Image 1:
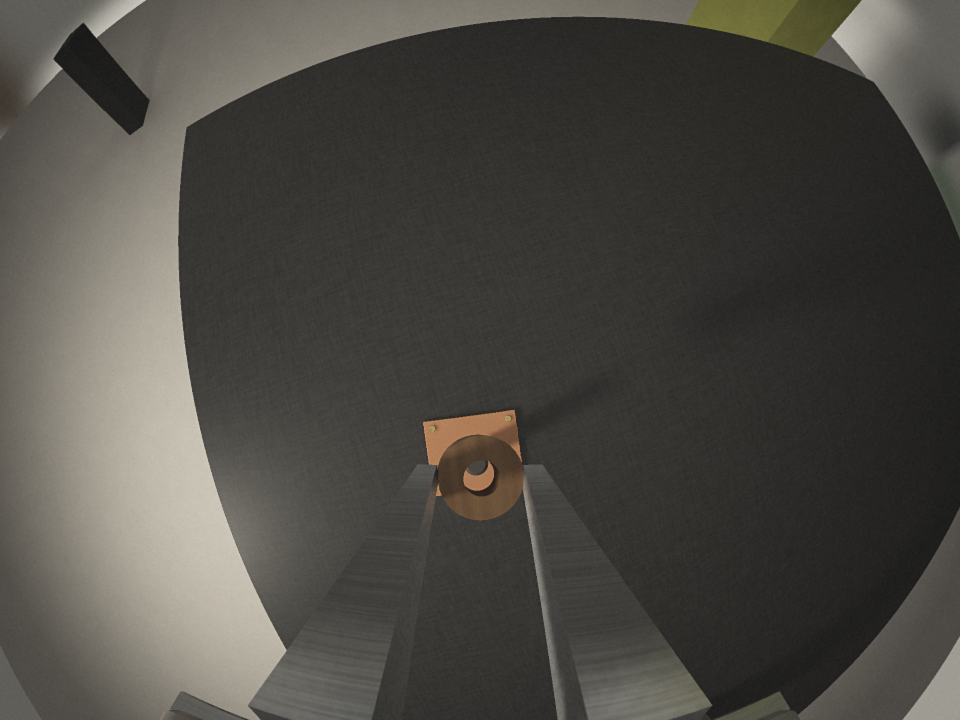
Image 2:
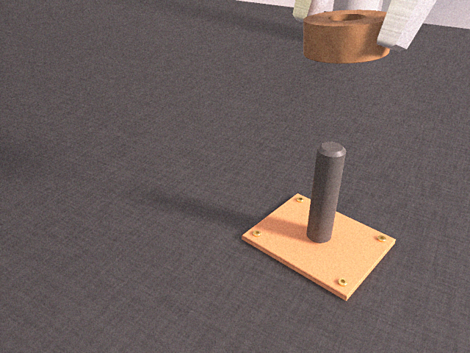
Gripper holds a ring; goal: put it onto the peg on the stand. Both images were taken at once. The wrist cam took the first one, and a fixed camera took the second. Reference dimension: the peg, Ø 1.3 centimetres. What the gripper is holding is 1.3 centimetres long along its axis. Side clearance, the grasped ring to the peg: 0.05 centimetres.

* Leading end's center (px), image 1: (477, 474)
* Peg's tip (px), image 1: (476, 464)
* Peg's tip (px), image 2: (332, 146)
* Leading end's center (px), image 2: (345, 52)
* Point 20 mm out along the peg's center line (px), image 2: (338, 106)
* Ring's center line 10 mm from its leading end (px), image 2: (346, 26)
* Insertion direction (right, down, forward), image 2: [-0.01, 0.84, 0.55]
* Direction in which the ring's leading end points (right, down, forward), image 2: [0.08, 0.87, 0.49]
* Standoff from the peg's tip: 4.36 cm
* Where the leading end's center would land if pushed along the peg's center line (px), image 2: (331, 148)
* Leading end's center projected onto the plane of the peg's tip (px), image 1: (475, 461)
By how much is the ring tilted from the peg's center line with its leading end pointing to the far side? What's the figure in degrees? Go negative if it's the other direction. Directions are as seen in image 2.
-2
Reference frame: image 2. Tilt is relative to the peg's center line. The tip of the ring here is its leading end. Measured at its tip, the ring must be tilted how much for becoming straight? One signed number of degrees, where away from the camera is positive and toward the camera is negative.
+2°
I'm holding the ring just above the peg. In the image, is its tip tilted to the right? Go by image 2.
Yes
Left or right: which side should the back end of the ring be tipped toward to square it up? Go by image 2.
Right
